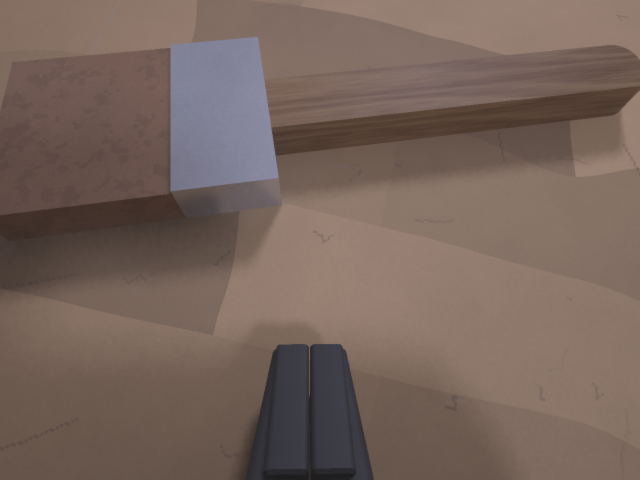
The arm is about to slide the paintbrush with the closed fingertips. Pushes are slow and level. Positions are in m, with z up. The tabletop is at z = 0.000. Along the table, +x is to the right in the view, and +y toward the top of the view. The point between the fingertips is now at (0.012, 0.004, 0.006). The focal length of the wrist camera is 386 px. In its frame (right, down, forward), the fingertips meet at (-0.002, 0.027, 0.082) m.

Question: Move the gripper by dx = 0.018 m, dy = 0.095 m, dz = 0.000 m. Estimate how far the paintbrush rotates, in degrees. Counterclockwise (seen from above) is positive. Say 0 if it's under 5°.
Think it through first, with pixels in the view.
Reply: The push goes from (309, 366) to (368, 58).
In the view, it goes mostly up.
The center of mass is at (270, 117).
The push's line passes right of the center of mass.
Pushing up, right of the center of mass, turns it counterclockwise.
Answer: 22
